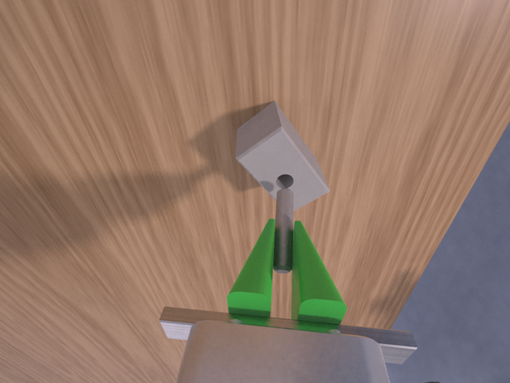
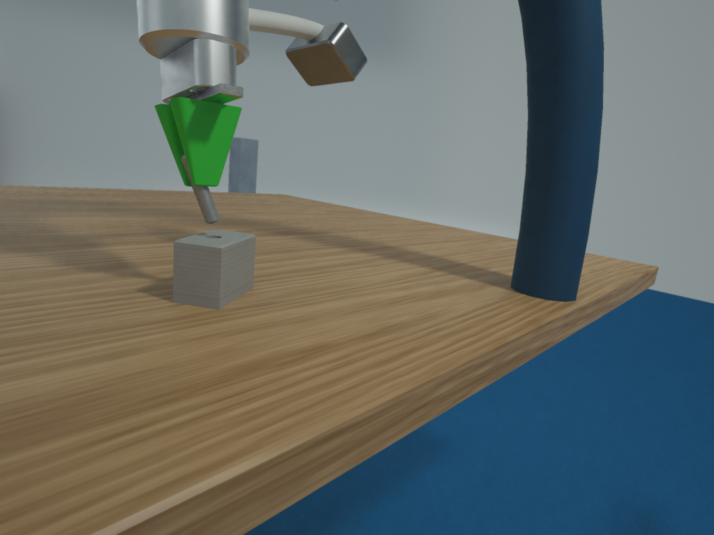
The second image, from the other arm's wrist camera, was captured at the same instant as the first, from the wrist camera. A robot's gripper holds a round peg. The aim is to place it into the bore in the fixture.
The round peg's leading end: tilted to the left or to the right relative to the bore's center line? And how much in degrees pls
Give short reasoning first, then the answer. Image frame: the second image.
Leading end at (213, 222)
20 mm back along its center line: (203, 194)
If it were straight, that would be at (214, 193)
The difference has a component of 11.3 px to the left
At about 1.54 px/mm, that's 11.3 / 1.54 = 7.3 mm
Its back end leans asin(7.3 / 20) = 21° that way, so its leading end points to the right
=> Right, 21°

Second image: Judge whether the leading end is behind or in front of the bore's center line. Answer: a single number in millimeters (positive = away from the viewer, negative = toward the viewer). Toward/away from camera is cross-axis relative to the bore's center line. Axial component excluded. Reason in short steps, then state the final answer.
The second image: leading end at (213, 222), bore at (213, 236)
The first image: leading end at (285, 191), bore at (284, 181)
Let g be the gap along the axis, d the offset away from the second image's camera, and s the offset to the right in the second image
s ≈ -0.3 mm
In the second image it looks 10.1 mm out along the axis: 0.98 g + 0.18 d = 10.1
In the first image it looks -0.9 mm across the axis (right is positive): -0.77 d + 0.64 s = -0.9
Solving: g = 10.1 mm, d = 0.9 mm
=> 0.9
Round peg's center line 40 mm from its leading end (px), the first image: (282, 256)
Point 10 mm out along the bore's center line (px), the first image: (286, 191)
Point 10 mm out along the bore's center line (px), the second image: (213, 222)
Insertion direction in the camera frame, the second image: [-0.10, 0.97, 0.22]
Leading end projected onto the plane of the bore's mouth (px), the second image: (213, 236)
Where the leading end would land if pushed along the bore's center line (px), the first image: (283, 181)

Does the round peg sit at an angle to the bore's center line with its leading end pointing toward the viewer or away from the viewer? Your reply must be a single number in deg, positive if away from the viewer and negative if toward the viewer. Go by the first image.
-18

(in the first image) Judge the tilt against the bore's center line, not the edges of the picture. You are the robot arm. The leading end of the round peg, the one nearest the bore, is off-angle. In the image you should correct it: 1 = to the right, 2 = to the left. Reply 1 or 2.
2

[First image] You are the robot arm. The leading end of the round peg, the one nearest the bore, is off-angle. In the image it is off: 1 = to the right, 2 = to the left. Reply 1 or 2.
1
